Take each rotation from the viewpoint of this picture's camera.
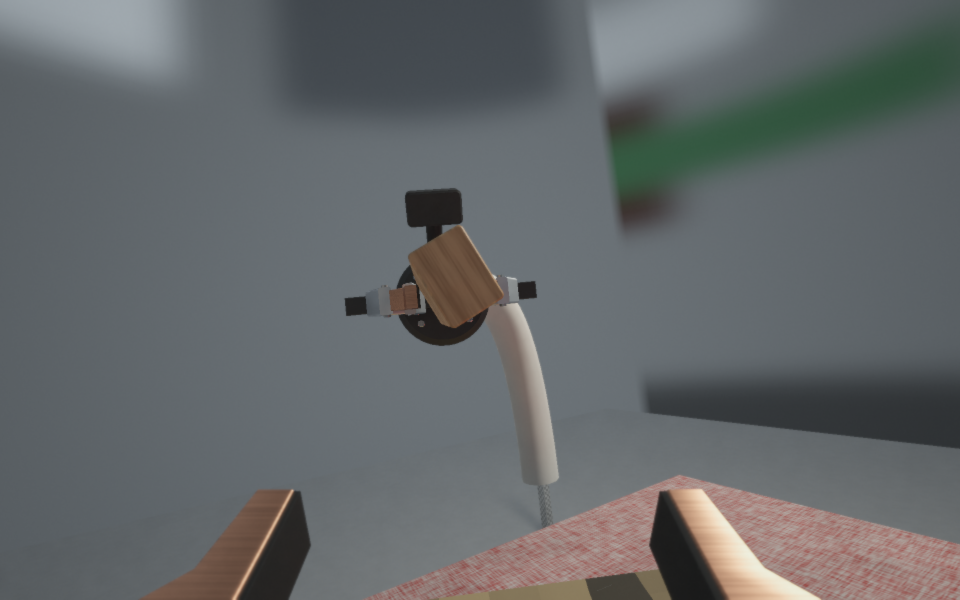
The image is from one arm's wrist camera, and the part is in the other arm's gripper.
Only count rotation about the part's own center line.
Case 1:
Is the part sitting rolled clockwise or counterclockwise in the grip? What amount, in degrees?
26.5° counterclockwise
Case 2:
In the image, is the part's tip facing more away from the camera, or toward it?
Toward
